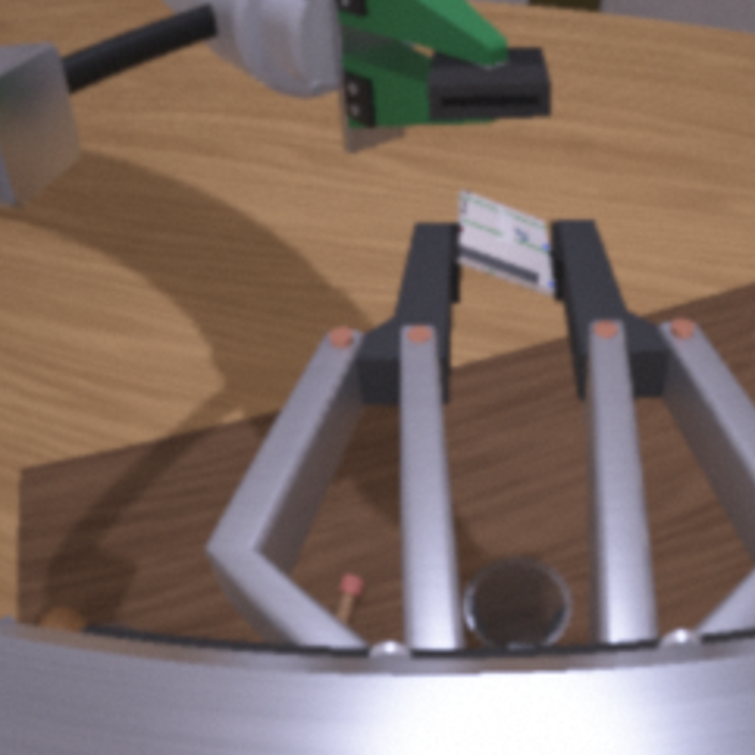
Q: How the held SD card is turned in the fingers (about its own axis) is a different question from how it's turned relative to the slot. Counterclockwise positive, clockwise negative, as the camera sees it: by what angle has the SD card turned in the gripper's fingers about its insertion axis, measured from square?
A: -25°
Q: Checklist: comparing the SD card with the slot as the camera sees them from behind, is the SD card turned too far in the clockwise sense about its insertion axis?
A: Yes
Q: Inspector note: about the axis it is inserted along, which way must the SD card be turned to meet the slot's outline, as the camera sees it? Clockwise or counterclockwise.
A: counterclockwise
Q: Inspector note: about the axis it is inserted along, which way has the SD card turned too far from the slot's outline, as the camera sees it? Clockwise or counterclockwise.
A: clockwise
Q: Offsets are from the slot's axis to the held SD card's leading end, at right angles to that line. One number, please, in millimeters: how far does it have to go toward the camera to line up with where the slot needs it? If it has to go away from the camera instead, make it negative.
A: +27 mm
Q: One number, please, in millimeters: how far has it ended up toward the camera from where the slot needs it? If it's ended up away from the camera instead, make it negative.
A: -27 mm
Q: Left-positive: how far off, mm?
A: -2 mm
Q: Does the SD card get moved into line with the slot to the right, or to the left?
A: left
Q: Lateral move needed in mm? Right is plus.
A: -2 mm
